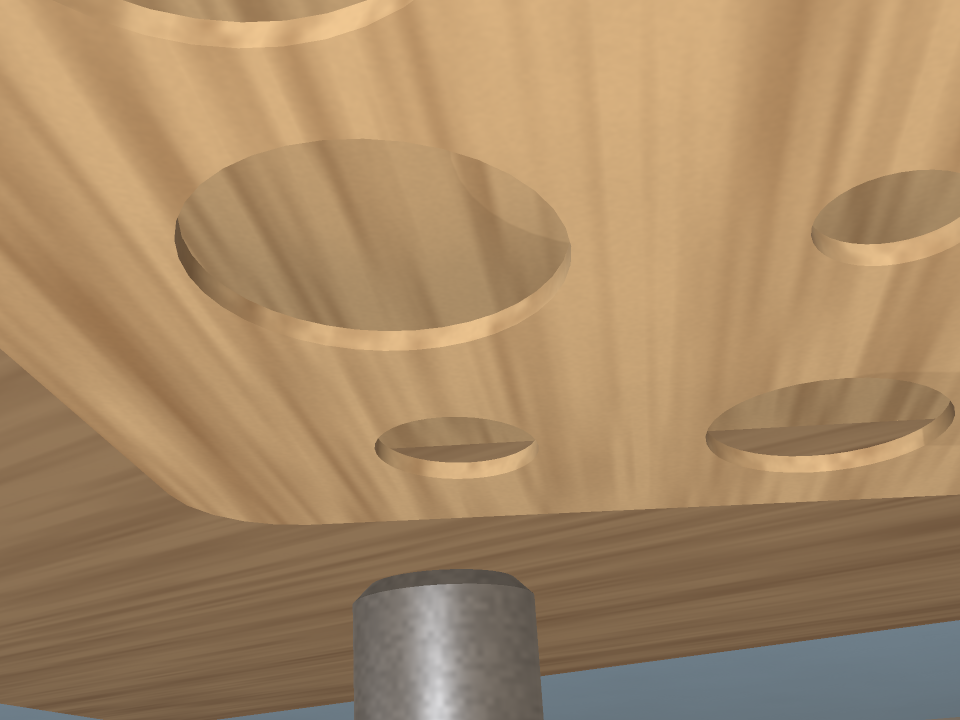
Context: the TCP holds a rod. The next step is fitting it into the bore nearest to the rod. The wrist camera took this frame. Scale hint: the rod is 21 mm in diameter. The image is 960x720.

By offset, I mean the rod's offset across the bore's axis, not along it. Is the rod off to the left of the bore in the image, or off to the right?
It's off to the left.
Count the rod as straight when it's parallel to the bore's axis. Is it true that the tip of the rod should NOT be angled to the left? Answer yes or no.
yes
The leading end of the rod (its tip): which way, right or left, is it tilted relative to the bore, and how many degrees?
Left, 3°
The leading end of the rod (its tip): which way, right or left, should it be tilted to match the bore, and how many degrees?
Right, 3°
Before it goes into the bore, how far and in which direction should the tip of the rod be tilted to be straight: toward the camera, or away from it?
5° away from the camera
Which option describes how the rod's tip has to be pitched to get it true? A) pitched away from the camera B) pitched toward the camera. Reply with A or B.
A
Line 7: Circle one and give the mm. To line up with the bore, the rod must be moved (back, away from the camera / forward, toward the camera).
Back, away from the camera, 10 mm
